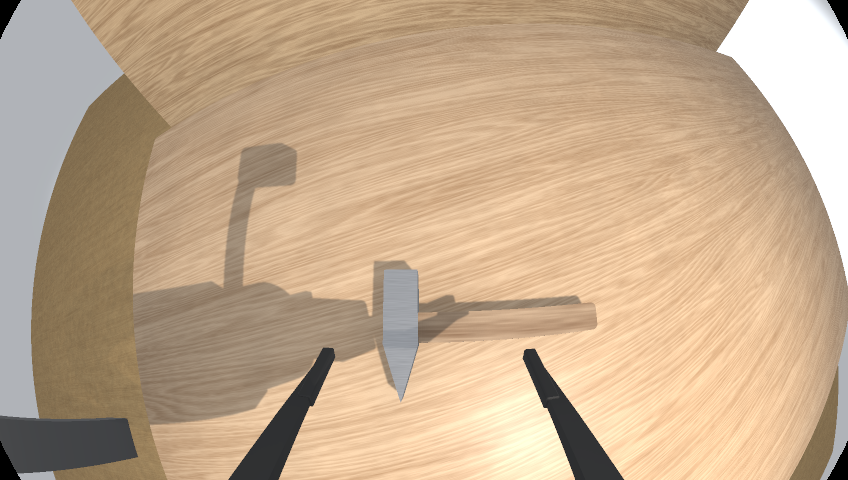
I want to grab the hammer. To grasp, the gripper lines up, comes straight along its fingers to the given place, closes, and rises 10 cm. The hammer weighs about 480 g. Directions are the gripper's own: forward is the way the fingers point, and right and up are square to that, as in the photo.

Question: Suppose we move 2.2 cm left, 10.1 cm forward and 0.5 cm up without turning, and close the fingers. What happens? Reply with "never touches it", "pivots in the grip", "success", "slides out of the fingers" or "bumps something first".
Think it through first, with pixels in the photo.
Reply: Open fingertips: [343, 276] and [465, 277]
Their height above the table: 0.8 cm
Way in: clear.
The fingers overlap it by 2.4 cm from their tips.
Width at the pads: 2.6 cm
Once gripped, the pads press on it head-on.
Weight: about 480 g
Center of mass: [411, 324]
The pads can hold that.
Answer: success

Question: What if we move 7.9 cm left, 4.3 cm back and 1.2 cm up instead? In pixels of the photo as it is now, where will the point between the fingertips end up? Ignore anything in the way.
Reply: [250, 377]

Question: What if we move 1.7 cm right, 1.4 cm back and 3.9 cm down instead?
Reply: [458, 422]

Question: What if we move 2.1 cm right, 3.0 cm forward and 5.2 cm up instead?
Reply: [466, 247]

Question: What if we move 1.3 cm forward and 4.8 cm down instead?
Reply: [428, 400]

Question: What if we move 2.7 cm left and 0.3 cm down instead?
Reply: [378, 359]

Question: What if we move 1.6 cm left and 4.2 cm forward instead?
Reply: [405, 318]

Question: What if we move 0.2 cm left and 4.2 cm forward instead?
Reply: [426, 318]

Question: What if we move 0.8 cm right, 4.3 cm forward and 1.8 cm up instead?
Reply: [442, 293]
